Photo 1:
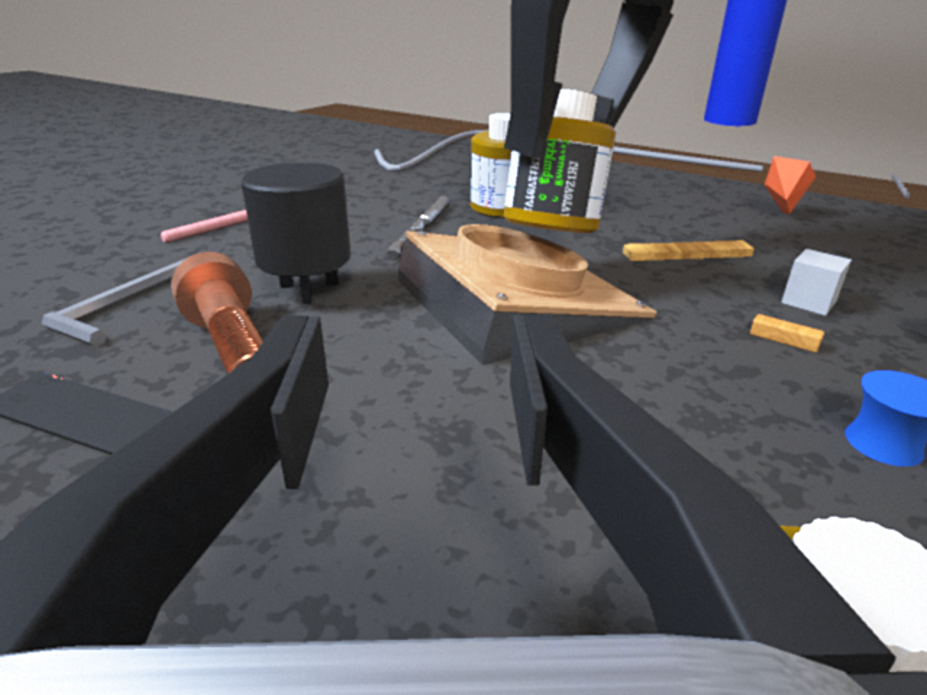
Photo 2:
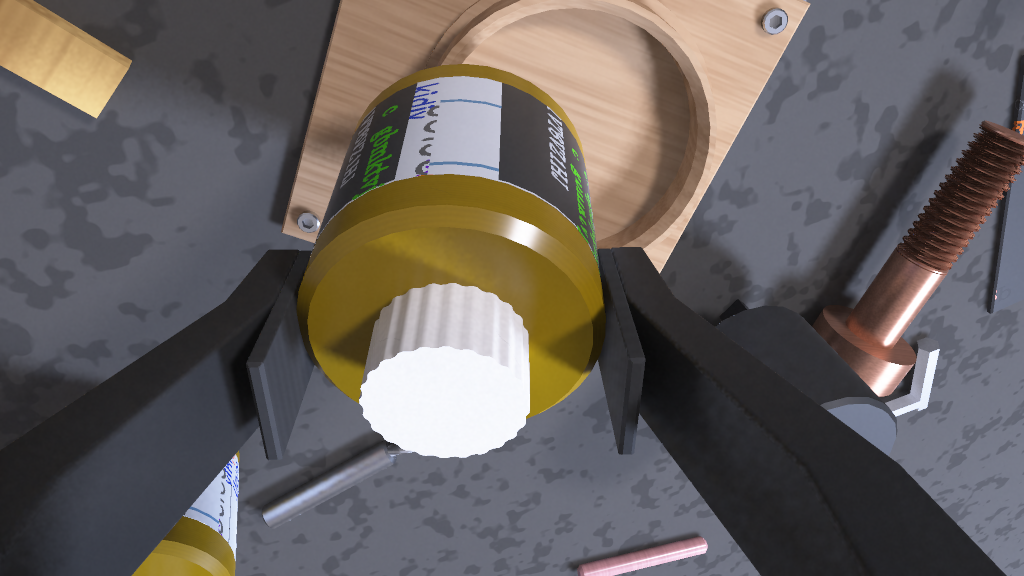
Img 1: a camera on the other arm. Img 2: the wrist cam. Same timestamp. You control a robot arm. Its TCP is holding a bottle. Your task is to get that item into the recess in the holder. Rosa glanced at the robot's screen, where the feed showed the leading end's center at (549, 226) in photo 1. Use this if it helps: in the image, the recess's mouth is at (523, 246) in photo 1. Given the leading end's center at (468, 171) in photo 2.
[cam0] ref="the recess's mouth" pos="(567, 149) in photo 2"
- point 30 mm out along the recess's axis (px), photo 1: (542, 180)
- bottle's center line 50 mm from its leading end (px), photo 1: (568, 114)
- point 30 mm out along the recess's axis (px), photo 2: (583, 210)
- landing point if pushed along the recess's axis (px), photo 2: (469, 155)
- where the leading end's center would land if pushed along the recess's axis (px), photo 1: (544, 243)
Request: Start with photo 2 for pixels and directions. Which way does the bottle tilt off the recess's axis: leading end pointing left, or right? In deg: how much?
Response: right, 2°
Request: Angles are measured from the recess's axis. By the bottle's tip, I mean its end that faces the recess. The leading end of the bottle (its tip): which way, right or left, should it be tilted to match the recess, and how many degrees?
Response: Left, 2°
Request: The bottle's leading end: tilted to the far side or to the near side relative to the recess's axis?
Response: near side
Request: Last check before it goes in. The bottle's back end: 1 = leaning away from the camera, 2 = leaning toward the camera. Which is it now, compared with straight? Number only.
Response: 1
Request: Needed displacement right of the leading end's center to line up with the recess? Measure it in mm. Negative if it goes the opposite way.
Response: +20
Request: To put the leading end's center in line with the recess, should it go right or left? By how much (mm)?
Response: right, 20 mm
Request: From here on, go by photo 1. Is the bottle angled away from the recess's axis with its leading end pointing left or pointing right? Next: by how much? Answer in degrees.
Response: right, 8°
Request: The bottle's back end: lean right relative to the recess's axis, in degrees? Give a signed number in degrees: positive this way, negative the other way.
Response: -8
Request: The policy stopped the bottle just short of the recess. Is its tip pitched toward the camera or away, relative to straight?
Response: Its tip is pitched toward the camera.
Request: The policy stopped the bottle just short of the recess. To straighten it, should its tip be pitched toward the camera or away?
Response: Its tip should be pitched away from the camera.
